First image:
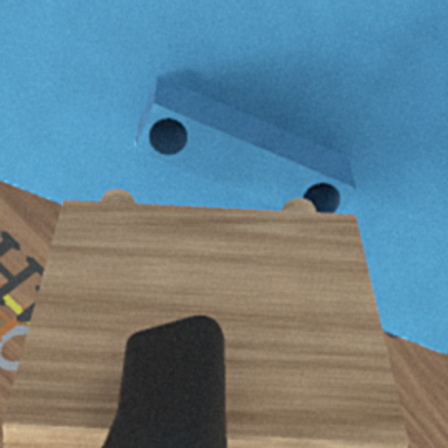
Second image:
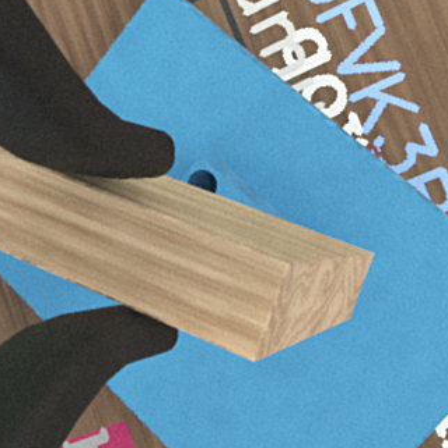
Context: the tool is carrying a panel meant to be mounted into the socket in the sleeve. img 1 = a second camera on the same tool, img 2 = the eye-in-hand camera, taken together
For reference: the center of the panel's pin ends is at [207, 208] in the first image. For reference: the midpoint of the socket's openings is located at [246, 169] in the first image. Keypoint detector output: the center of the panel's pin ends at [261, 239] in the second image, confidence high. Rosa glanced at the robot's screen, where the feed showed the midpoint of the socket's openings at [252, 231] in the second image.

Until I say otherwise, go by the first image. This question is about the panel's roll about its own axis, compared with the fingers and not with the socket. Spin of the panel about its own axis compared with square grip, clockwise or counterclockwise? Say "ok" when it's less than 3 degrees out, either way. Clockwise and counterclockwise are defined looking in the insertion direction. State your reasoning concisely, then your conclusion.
Across its leading end, its midline runs from [100, 203] to [315, 214]
Square in the fingers, that would run from [107, 239] to [312, 176]
So it's rolled about 22° clockwise
Answer: Clockwise
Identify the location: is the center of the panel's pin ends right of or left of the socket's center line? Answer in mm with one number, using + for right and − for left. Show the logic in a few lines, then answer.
Leading end at [207, 208], socket at [246, 169]
Gap along the axis ≈ 18.6 mm
Pushed straight in, it lands at [208, 170]
Its miss has a component of 37.4 px left
Scale that way ≈ 4.73 px/mm
Offset = 37.4 / 4.73 = 7.9 mm
Answer: -7.9
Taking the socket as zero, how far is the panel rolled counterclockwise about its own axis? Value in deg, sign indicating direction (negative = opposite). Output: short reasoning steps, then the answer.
Across its leading end, its midline runs from [100, 203] to [315, 214]
Matched to the socket, that would run from [107, 168] to [304, 247]
So it's rolled about 21° counterclockwise
Answer: 21
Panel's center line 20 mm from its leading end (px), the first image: [207, 256]
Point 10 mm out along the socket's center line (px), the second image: [240, 230]
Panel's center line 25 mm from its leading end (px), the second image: [227, 240]
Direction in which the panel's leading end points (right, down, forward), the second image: [0.37, 0.01, 0.93]
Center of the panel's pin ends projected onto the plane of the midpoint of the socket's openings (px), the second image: [282, 239]
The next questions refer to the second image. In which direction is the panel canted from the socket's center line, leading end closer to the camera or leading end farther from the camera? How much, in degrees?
0 degrees
